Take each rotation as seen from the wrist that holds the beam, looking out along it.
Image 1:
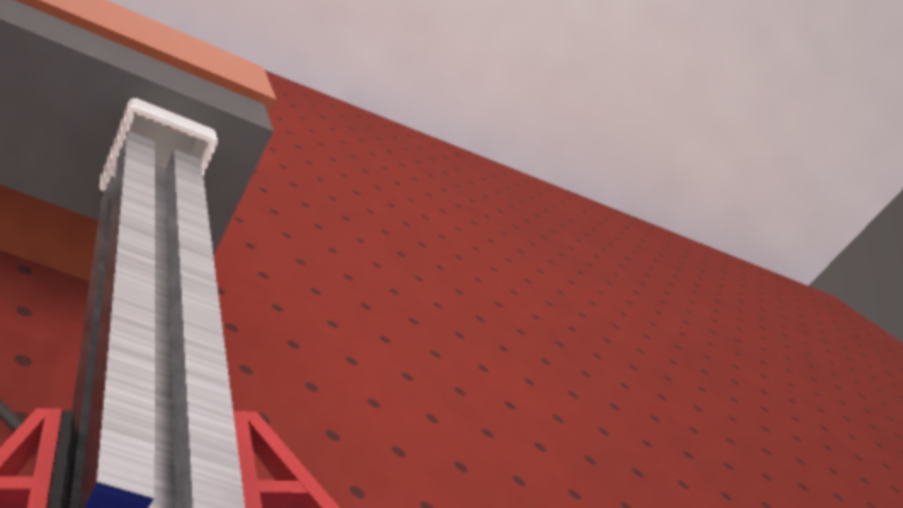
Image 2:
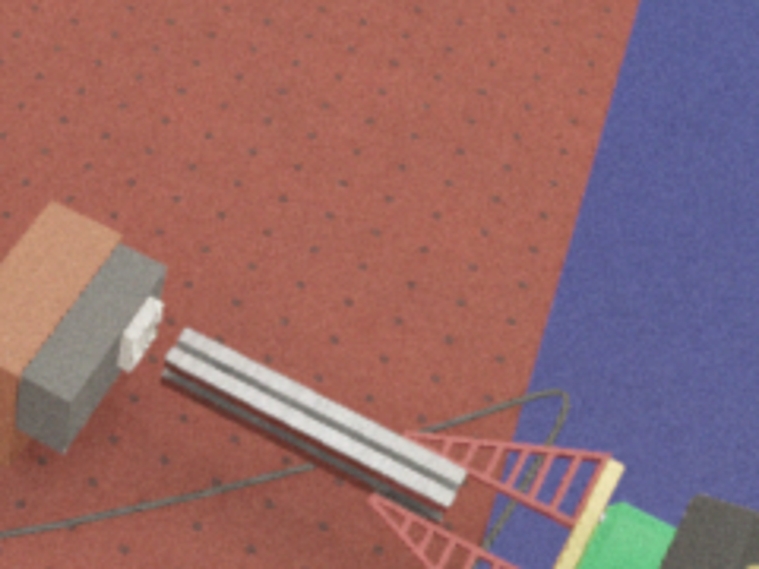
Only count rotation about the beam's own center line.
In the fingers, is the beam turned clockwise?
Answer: Yes
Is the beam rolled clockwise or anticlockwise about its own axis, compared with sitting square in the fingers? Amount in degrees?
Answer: 21° clockwise
